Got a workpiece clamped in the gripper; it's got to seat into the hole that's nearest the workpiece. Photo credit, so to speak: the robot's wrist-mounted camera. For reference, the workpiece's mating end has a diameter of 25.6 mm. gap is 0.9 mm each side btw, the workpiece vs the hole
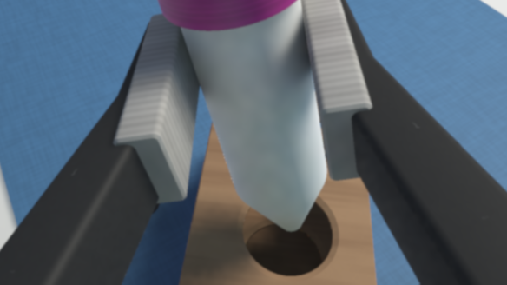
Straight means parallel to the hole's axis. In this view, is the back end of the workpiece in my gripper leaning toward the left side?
Yes
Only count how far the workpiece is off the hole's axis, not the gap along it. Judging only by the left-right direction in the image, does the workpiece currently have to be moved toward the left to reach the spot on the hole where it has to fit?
Yes
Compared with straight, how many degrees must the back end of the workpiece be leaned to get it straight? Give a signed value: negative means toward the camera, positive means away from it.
-3°
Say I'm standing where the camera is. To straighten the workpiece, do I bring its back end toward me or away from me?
Toward
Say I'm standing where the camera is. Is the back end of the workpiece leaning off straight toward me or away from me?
Away
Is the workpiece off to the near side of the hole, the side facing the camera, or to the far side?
far
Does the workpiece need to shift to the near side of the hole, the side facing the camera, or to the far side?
near
